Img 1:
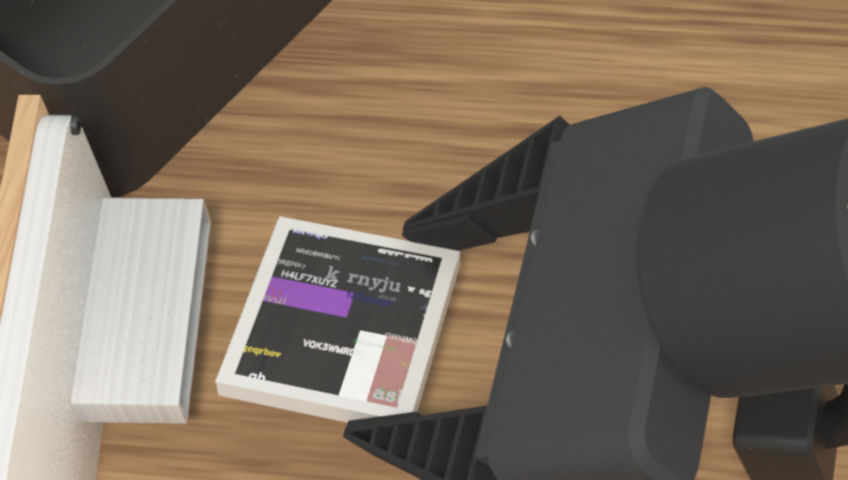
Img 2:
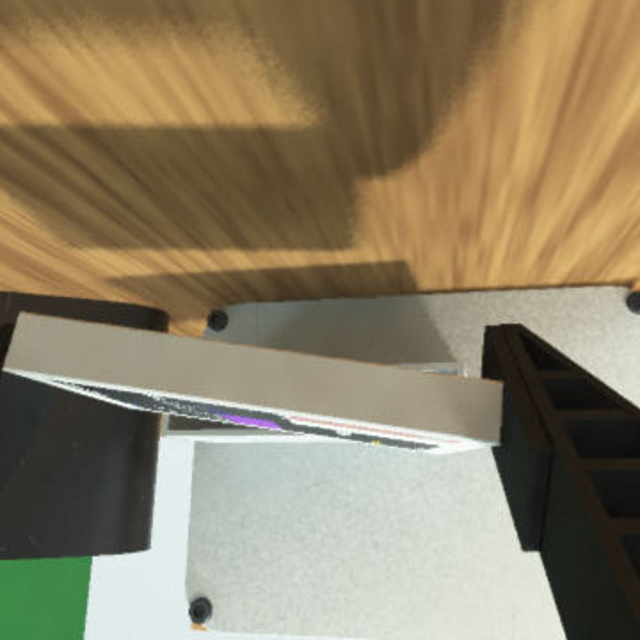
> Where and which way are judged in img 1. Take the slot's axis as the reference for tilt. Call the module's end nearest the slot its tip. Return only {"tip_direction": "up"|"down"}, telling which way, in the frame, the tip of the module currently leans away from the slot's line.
{"tip_direction": "up"}
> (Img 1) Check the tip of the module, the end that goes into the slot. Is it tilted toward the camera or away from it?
Away from it
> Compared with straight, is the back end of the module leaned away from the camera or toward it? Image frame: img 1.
Toward the camera
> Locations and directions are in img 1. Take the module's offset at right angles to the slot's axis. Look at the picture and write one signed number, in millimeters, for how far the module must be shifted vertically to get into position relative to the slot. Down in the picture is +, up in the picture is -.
+2.1 mm
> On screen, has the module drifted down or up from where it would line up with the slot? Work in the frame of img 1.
Up
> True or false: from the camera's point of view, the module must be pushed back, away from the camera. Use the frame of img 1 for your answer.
True
